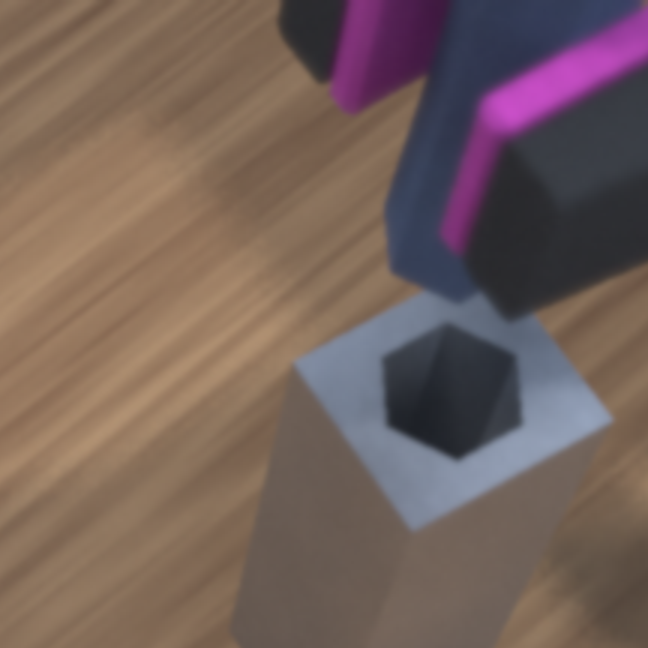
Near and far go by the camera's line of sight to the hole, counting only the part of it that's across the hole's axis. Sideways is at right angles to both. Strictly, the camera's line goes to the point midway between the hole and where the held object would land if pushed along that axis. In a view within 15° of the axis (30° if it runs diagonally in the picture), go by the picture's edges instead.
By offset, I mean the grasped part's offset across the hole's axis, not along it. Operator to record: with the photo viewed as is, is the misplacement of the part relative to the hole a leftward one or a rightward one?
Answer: Leftward
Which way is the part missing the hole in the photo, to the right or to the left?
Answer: It's missing it to the left.
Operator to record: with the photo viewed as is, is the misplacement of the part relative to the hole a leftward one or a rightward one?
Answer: Leftward
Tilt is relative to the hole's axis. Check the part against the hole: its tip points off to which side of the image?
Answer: Left
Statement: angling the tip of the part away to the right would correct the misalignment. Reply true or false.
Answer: true
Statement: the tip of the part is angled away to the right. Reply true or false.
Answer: false
